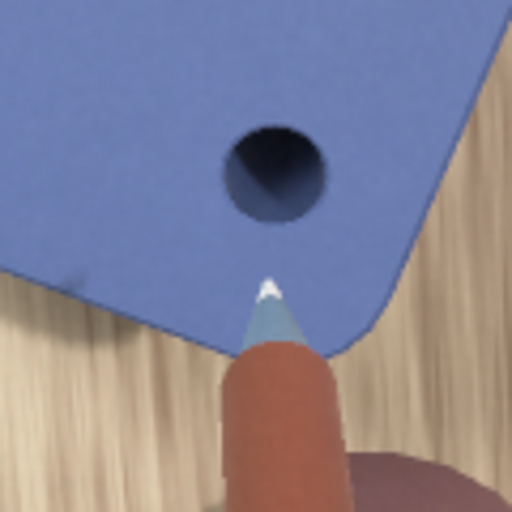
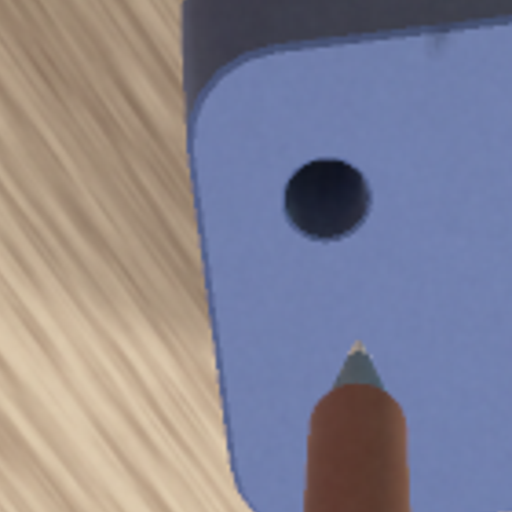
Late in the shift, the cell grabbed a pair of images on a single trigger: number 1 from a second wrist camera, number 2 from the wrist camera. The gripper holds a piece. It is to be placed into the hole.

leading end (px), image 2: (358, 344)
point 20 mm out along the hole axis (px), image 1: (269, 237)
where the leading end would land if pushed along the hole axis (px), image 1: (277, 169)
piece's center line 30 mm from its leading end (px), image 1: (284, 461)

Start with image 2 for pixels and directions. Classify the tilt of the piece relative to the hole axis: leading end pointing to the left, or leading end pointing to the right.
right

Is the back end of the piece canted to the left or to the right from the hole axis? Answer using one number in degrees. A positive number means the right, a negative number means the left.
-5
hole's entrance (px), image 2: (326, 199)
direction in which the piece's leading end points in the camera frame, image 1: [0.05, -0.42, 0.91]
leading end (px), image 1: (268, 284)

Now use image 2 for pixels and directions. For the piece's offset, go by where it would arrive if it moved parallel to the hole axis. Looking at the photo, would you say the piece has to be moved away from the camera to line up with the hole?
No
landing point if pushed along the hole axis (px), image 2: (327, 206)
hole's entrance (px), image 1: (274, 177)
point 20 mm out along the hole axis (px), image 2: (342, 271)

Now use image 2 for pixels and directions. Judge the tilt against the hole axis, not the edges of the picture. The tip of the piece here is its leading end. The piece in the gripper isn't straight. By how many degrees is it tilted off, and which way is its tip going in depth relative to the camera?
5°, tip away from the camera

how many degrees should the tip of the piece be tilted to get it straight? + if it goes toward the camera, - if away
+5°

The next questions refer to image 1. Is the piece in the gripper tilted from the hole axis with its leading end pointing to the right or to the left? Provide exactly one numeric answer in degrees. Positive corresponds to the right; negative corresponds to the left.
-3

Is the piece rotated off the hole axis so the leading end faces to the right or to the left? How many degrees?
left, 3 degrees
